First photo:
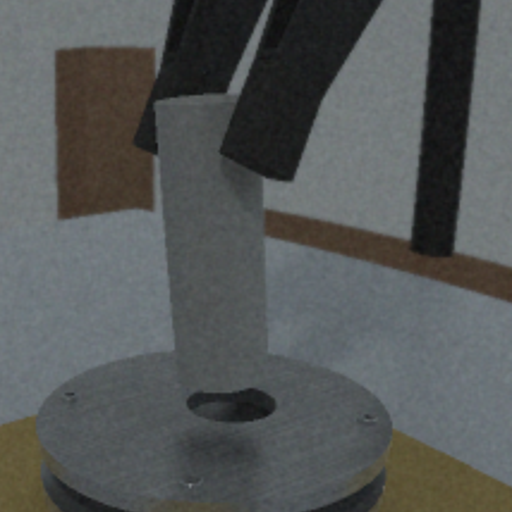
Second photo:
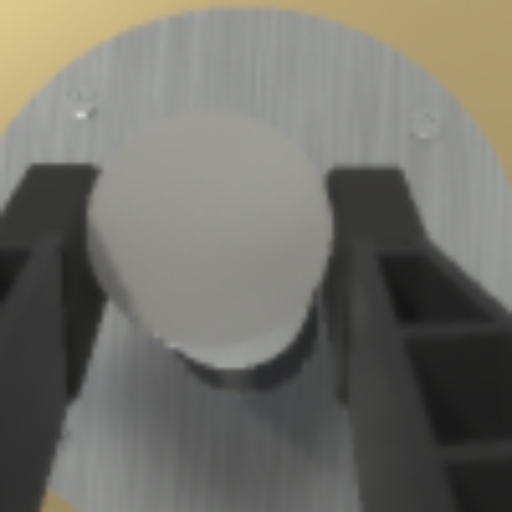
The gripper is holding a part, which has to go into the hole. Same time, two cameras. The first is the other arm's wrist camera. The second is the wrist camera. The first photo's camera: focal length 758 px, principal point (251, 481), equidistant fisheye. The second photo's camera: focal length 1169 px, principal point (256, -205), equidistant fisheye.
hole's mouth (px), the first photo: (231, 403)
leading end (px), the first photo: (222, 372)
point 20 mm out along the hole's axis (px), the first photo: (233, 341)
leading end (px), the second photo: (231, 293)
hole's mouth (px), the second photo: (243, 322)
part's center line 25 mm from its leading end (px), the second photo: (226, 278)
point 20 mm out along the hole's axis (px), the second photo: (242, 327)
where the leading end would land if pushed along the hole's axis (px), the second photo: (233, 292)
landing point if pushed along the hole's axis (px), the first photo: (221, 410)

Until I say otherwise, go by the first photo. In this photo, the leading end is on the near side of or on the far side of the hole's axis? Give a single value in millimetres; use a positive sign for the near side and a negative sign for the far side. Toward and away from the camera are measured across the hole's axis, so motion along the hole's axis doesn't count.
+5.3

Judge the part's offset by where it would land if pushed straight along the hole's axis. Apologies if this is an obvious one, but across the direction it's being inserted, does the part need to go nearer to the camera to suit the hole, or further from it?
further

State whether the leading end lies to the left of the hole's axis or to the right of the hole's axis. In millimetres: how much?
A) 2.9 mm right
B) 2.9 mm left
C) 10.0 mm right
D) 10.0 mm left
B

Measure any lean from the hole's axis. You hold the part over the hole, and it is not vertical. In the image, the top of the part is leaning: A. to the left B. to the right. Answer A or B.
A

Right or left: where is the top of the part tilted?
left

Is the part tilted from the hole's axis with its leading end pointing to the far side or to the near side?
far side

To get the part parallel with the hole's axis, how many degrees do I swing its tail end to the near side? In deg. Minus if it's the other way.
-4.5

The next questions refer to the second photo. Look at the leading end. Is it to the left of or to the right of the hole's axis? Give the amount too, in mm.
2.0 mm left
